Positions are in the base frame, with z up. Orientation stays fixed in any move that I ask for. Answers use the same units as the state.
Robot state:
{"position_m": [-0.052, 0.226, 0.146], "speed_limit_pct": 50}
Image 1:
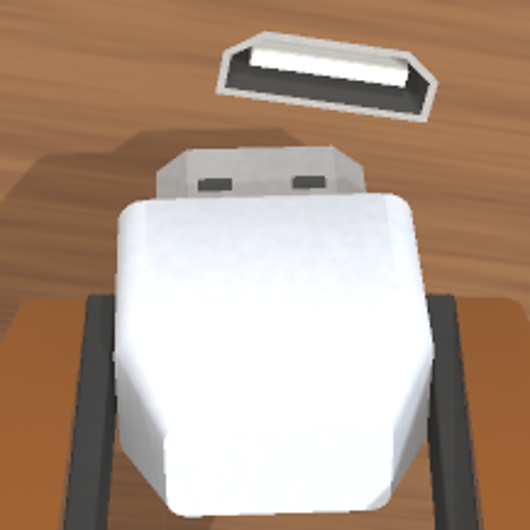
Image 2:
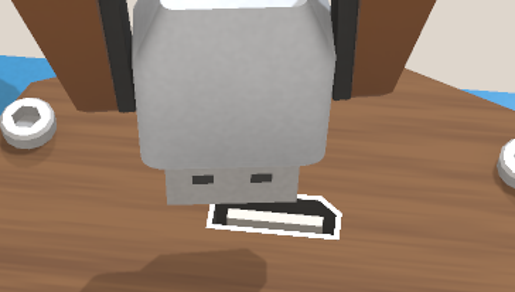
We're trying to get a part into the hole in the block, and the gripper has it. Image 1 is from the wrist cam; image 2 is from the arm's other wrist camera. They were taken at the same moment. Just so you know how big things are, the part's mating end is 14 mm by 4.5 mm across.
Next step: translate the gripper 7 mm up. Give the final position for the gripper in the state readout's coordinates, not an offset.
[-0.052, 0.226, 0.153]
